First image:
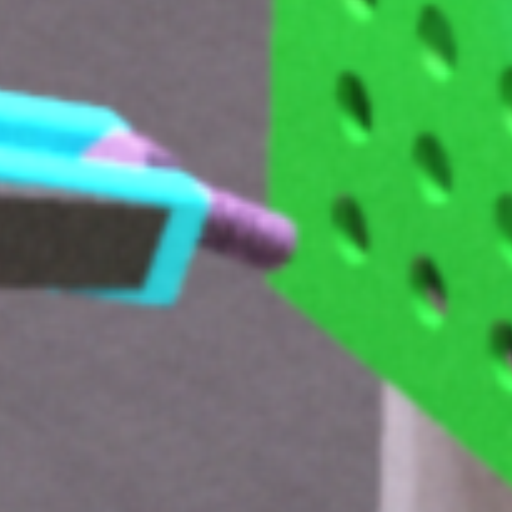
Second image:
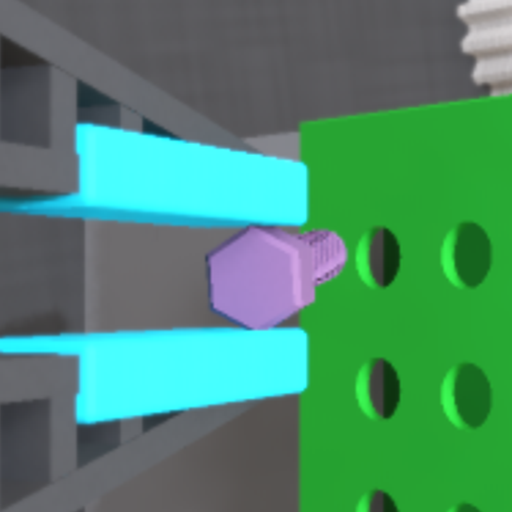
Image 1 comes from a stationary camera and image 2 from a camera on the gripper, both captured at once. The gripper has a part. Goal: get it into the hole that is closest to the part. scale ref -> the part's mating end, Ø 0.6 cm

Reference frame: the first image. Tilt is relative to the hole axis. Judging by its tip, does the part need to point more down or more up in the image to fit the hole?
up
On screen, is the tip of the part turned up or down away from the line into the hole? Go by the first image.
down
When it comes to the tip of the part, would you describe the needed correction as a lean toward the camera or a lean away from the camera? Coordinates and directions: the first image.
Toward
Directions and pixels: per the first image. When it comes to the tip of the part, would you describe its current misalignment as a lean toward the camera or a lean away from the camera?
Away
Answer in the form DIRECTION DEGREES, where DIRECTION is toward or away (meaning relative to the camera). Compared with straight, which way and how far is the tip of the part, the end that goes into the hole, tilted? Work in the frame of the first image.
away 25
